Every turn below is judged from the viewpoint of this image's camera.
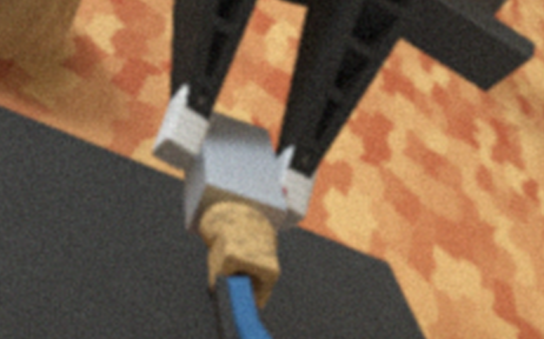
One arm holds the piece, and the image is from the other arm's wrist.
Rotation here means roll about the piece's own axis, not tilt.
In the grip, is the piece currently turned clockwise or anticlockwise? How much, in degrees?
Anticlockwise, 11 deg
